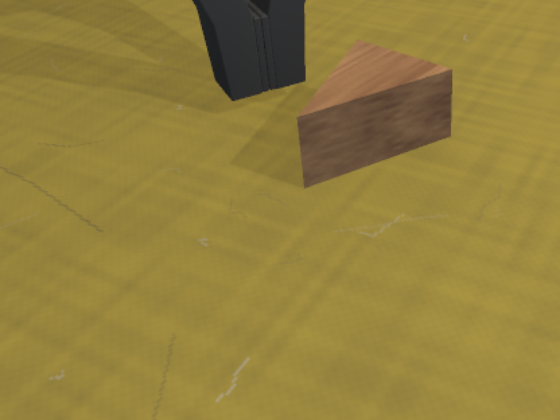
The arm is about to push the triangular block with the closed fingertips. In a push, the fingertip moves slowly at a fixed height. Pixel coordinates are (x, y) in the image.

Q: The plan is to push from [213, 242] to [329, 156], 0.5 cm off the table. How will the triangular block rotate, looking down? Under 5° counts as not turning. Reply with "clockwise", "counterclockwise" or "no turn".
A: no turn
